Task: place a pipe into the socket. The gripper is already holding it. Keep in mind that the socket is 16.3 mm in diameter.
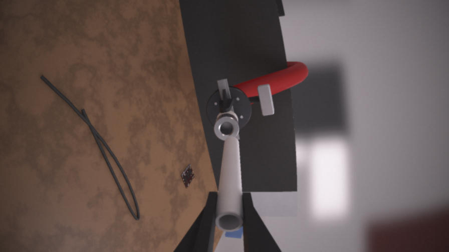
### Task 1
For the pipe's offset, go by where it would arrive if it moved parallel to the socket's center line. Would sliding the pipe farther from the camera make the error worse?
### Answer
Yes

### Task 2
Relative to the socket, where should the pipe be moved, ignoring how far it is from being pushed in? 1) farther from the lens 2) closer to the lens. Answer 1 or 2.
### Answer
2

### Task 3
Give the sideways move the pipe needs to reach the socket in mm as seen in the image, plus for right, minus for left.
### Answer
-7.0 mm
